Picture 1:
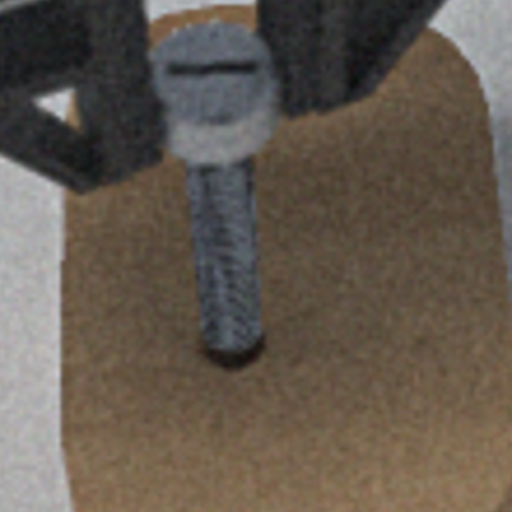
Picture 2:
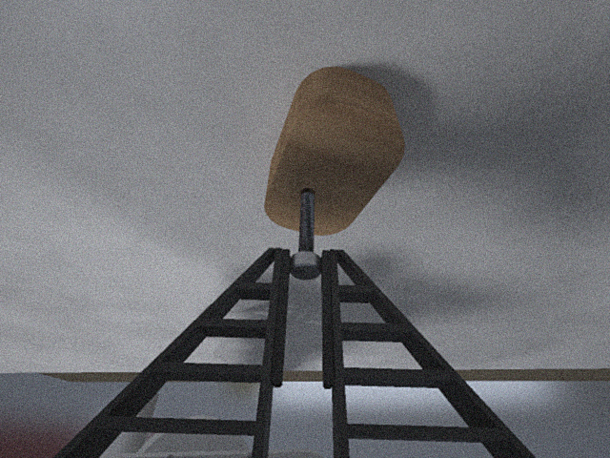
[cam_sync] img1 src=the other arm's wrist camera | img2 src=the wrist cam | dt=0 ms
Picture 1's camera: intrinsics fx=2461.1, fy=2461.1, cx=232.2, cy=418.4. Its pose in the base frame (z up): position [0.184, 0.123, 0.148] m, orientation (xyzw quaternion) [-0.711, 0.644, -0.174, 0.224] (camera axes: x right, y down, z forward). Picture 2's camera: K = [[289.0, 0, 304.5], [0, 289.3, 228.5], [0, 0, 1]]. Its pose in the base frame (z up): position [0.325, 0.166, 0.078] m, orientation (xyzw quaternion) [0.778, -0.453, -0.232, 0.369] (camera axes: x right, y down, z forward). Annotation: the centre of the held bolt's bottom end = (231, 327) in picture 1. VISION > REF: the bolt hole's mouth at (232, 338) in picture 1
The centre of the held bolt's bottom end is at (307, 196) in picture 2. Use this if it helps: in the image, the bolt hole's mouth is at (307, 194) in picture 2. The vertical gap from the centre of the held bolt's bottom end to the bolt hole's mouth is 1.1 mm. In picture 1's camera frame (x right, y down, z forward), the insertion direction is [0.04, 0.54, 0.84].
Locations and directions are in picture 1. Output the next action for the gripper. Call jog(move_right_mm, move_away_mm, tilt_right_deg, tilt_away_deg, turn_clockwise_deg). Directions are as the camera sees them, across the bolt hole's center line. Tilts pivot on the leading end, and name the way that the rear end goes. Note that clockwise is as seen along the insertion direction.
jog(0.0, -0.1, 0, 0, 0)
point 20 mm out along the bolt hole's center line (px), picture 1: (218, 139)
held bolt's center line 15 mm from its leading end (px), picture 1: (220, 181)
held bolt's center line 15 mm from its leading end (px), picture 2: (306, 238)
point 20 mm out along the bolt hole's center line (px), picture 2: (306, 251)
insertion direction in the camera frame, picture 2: [0.03, -0.78, 0.62]
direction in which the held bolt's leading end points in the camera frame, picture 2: [0.03, -0.78, 0.62]
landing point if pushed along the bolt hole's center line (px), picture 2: (307, 194)
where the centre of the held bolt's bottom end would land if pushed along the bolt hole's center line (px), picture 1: (232, 337)
